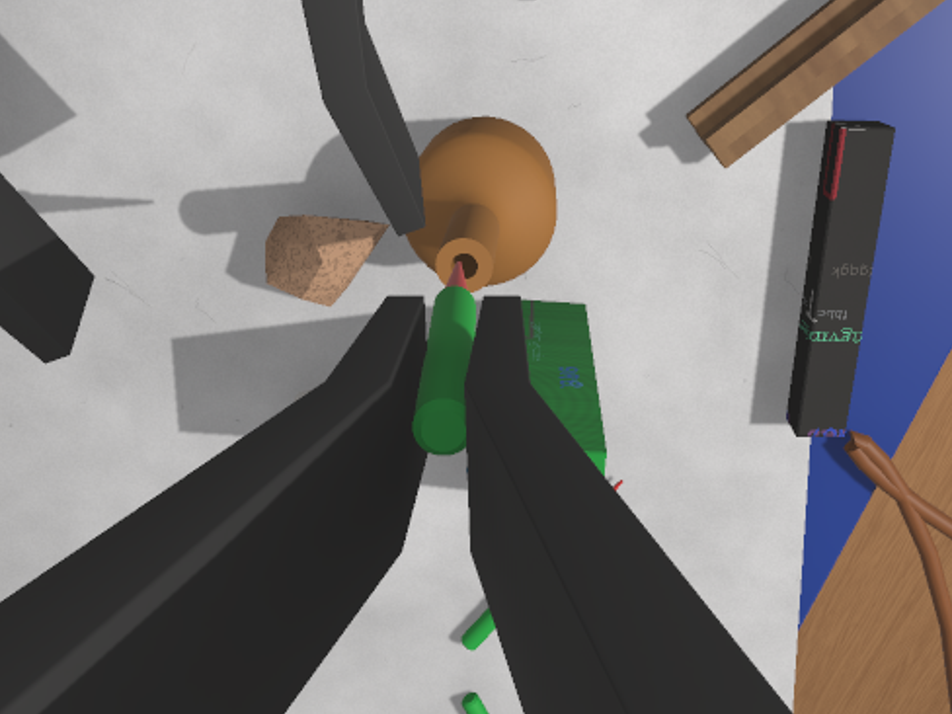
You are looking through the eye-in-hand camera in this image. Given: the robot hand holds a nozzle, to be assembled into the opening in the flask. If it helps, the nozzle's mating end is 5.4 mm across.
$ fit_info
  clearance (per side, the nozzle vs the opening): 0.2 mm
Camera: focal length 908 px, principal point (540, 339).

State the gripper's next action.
Tilt the nozzle's tail end 2° to the left and 5° away from the viewer, pivoting on its tip. Move the nozzle 1.3 mm to the right and 3.9 mm away from the viewer. Then push it straight in.
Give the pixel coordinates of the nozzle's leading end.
(458, 264)
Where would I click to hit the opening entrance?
(464, 266)
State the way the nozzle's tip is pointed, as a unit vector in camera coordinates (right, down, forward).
[-0.07, -0.29, 0.95]
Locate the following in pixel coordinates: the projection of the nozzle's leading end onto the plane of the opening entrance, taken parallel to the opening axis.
(463, 247)
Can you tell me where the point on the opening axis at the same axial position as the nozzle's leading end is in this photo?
(459, 283)
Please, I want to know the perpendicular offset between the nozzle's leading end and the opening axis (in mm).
4.1
